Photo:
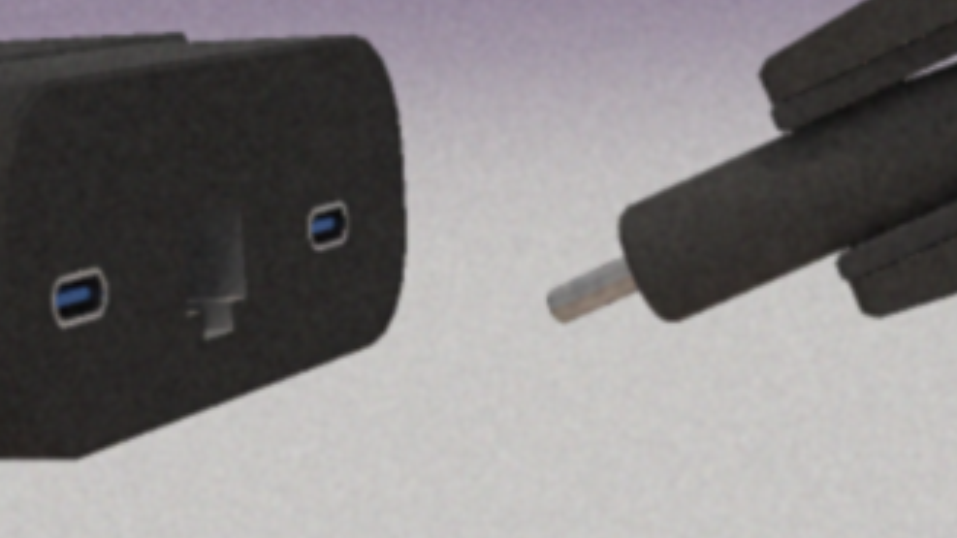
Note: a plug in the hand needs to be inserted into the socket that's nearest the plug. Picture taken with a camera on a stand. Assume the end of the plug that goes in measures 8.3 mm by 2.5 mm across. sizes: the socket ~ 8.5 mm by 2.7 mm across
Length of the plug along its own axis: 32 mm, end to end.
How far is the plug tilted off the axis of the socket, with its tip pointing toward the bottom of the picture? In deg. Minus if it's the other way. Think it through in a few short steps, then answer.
Tip at (567, 301)
20 mm back along its center line: (835, 181)
If it were straight, that would be at (862, 296)
The difference has a component of 114.4 px toward the top of the picture
At about 15.58 px/mm, that's 114.4 / 15.58 = 7.3 mm
Its tail end leans asin(7.3 / 20) = 21° that way, so its tip points toward the bottom of the picture
Final answer: 21

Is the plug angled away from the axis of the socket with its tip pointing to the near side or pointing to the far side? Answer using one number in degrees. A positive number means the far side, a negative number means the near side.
4

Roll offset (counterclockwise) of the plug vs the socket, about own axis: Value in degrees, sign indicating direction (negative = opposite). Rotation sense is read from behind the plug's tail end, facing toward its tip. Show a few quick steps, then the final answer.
Across its tip, its midline runs from (559, 284) to (575, 319)
Matched to the socket, that would run from (560, 284) to (574, 319)
So it's rolled about 2° counterclockwise
Final answer: 2

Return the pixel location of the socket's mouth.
(79, 297)

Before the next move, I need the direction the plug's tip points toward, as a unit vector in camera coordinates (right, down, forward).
[-0.84, 0.33, 0.42]

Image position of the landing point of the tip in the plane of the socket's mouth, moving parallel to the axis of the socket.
(78, 311)
